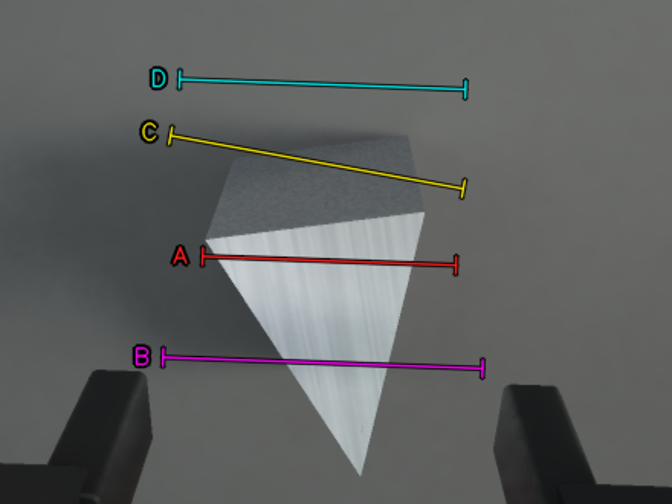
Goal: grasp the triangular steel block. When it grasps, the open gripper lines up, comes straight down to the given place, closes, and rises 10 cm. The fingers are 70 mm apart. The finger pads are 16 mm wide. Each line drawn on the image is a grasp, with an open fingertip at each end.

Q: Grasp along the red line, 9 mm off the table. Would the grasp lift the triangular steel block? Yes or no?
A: Yes
